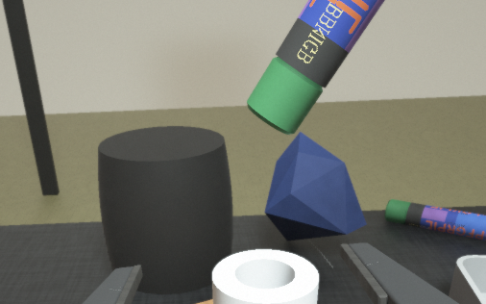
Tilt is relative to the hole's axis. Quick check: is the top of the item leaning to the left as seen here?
No.
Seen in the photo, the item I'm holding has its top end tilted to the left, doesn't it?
No
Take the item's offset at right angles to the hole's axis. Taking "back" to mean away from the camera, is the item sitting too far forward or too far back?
too far back
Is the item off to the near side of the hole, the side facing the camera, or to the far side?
far
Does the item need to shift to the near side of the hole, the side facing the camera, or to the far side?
near
